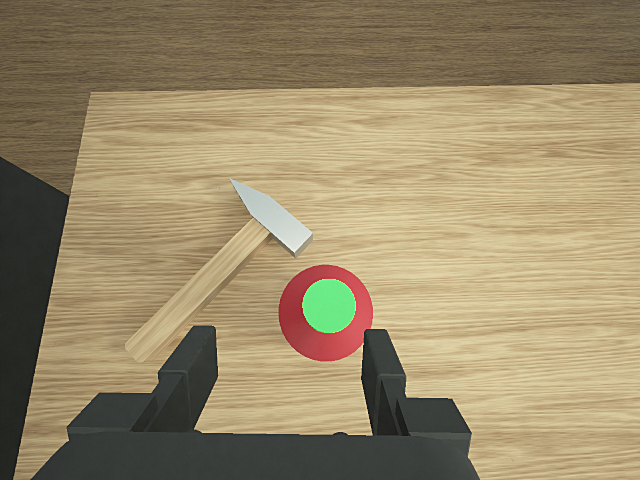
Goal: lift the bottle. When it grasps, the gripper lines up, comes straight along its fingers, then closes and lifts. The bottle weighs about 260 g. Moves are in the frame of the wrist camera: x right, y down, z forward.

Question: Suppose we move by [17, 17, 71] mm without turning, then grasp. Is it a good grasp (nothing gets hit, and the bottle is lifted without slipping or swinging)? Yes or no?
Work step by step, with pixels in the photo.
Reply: Open fingertips: [276, 340] and [373, 342]
Their height above the table: 94 mm
Way in: clear.
The fingers overlap it by 20 mm from their tips.
Width at the pads: 59 mm
Once gripped, the pads press on it about 20° from head-on.
Weight: about 260 g
Center of mass: [323, 314]
The pads can hold that.
Answer: Yes

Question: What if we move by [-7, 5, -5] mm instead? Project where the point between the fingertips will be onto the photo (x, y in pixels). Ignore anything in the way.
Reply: [273, 368]

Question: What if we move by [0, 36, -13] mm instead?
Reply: [287, 454]

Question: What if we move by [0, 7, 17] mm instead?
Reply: [293, 354]

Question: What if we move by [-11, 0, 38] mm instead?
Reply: [277, 329]

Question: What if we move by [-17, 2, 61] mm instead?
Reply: [272, 322]

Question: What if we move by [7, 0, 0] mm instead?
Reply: [306, 353]

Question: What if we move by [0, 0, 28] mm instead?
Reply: [295, 334]

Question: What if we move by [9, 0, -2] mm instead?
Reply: [309, 355]
